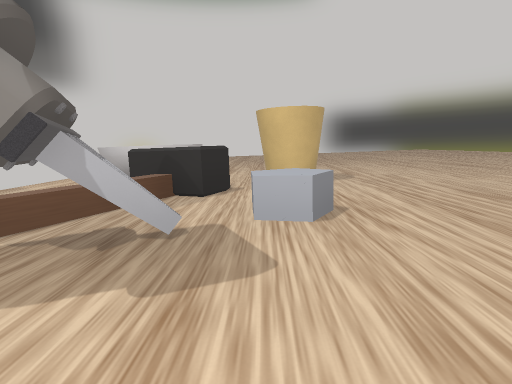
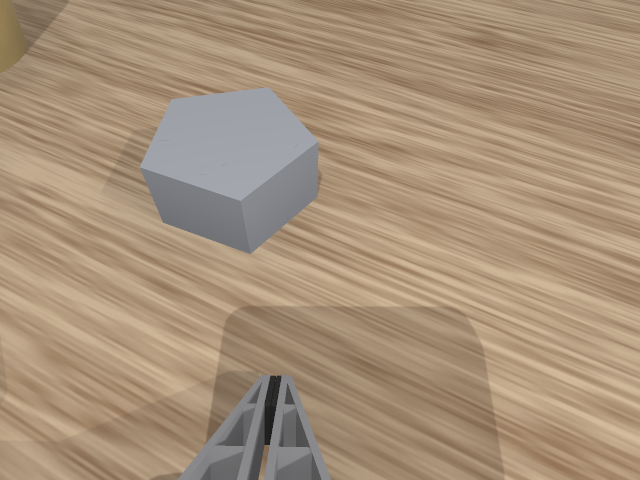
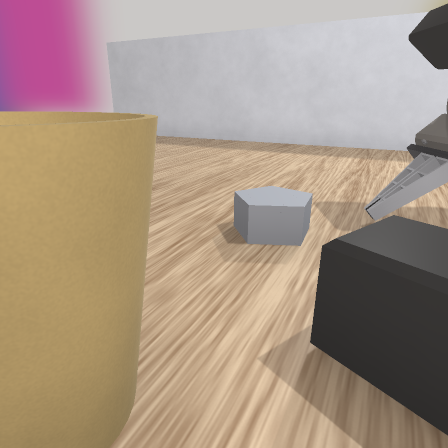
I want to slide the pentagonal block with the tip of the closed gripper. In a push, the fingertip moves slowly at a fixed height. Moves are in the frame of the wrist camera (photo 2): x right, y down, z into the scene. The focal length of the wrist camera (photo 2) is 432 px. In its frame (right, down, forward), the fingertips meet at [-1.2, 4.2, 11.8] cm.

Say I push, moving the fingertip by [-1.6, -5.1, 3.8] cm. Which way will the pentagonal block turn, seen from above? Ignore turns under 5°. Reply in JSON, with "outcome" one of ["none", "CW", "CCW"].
{"outcome": "none"}

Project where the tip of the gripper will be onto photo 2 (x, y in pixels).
[243, 214]

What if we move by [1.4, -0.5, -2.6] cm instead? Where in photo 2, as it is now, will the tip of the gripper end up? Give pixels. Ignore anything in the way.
[329, 415]

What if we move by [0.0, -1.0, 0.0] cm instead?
[276, 356]
